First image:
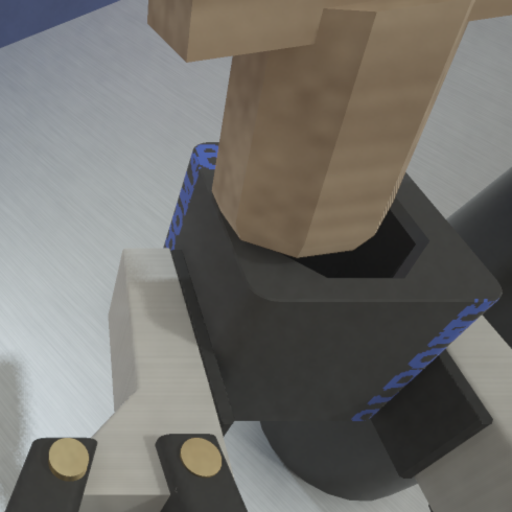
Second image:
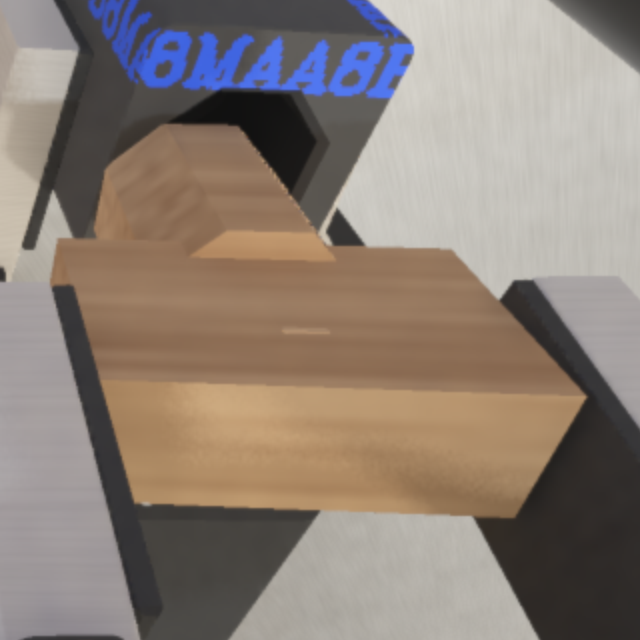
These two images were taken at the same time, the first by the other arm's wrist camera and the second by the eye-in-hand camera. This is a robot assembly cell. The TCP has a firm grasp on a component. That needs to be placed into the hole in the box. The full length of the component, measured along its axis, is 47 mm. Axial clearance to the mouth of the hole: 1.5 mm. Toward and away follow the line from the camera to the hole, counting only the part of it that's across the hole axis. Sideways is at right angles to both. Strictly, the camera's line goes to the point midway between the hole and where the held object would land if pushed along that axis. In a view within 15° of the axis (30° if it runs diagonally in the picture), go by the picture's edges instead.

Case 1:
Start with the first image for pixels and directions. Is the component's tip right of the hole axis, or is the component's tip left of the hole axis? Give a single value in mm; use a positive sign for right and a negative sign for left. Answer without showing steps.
-3.9
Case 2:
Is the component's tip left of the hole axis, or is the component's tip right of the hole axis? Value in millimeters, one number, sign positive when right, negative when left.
-3.9
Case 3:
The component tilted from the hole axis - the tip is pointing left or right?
right
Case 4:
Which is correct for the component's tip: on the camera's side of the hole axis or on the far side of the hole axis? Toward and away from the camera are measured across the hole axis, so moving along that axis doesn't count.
camera's side
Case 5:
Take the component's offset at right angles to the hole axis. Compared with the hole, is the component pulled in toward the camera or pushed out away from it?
Pulled in
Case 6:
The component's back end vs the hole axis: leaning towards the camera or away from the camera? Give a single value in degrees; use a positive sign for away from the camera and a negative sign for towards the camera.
+2
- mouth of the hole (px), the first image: (328, 217)
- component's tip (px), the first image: (292, 216)
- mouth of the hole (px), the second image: (224, 172)
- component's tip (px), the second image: (175, 189)
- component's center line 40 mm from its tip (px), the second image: (285, 396)
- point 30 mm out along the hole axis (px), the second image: (331, 341)
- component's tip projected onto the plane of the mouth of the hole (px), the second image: (171, 182)
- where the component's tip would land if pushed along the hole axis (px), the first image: (287, 225)
